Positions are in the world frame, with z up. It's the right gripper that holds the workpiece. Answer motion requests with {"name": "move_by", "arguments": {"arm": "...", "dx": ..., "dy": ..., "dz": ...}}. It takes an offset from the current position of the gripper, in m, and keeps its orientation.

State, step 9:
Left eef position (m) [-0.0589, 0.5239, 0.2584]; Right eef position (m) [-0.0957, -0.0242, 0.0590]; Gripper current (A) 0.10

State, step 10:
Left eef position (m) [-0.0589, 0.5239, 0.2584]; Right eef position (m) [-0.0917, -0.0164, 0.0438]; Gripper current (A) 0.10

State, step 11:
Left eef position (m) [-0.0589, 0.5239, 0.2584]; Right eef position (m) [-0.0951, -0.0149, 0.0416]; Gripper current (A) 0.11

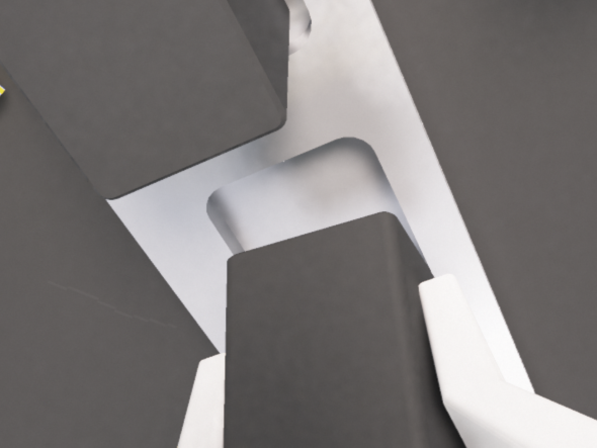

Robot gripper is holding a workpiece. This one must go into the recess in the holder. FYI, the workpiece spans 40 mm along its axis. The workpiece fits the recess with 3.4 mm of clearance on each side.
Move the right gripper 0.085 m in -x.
{"name": "move_by", "arguments": {"arm": "right", "dx": -0.0850, "dy": 0.0000, "dz": 0.0000}}
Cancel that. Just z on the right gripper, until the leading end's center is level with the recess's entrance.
{"name": "move_by", "arguments": {"arm": "right", "dx": 0.0000, "dy": 0.0000, "dz": -0.0209}}
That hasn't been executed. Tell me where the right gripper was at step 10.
[-0.0917, -0.0164, 0.0438]
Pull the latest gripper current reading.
0.11 A
